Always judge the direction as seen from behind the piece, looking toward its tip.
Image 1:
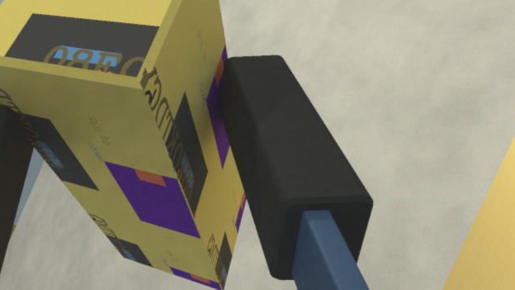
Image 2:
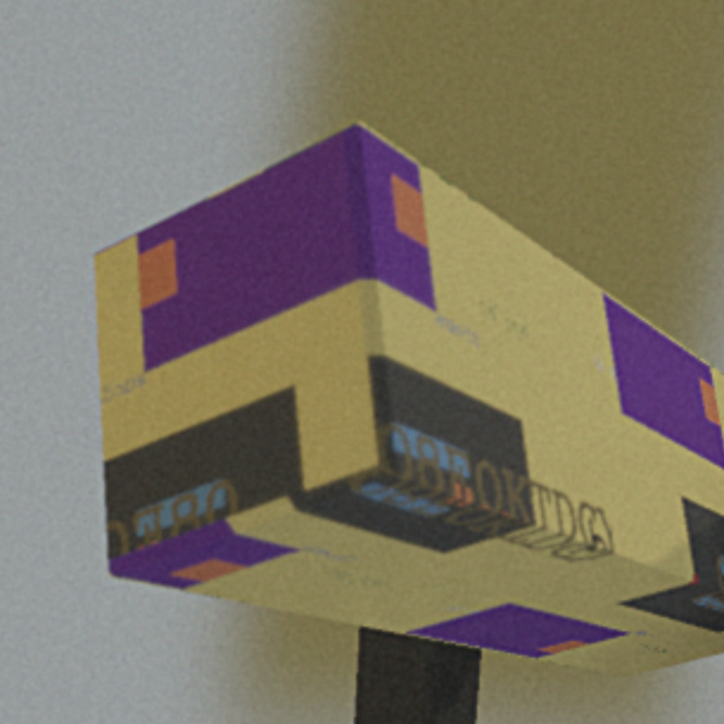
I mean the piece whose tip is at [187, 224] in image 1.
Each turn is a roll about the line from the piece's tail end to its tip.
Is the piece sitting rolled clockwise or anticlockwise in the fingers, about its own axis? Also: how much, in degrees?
23° clockwise

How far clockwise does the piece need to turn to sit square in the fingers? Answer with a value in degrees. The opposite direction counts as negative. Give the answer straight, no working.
-23

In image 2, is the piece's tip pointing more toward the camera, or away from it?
Toward
